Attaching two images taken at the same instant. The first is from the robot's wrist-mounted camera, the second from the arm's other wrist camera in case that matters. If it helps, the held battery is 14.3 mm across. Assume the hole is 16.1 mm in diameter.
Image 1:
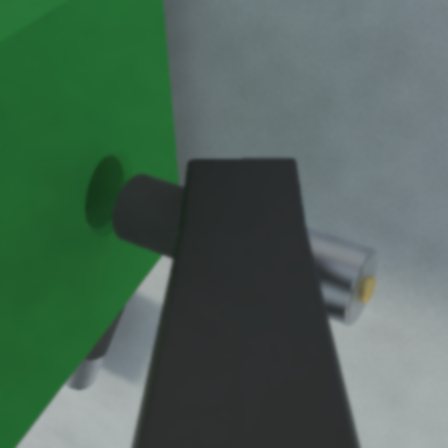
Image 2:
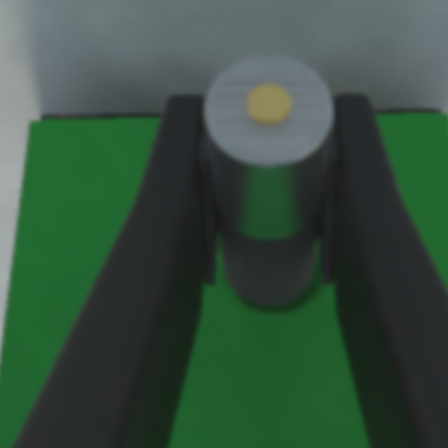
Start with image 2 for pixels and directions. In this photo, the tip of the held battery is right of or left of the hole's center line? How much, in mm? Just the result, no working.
left, 1.1 mm

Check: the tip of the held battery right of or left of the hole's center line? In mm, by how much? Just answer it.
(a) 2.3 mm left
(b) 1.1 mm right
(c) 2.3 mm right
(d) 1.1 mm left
d
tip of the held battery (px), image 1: (132, 206)
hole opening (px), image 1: (110, 193)
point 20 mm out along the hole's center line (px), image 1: (195, 214)
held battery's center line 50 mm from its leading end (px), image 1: (363, 288)
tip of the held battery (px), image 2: (268, 262)
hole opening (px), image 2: (275, 264)
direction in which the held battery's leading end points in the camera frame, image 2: [0.00, 0.43, 0.90]
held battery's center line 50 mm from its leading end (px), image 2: (268, 107)

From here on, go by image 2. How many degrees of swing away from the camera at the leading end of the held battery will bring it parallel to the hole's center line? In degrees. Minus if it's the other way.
-7

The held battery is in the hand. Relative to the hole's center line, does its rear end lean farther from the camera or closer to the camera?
closer

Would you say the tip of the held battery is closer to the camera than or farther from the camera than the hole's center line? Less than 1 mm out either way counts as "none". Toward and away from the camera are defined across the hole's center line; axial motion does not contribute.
closer

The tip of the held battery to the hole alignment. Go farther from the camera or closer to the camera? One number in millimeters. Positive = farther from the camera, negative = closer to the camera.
3.6
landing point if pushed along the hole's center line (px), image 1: (100, 198)
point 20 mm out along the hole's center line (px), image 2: (275, 202)
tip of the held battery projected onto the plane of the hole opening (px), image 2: (268, 284)
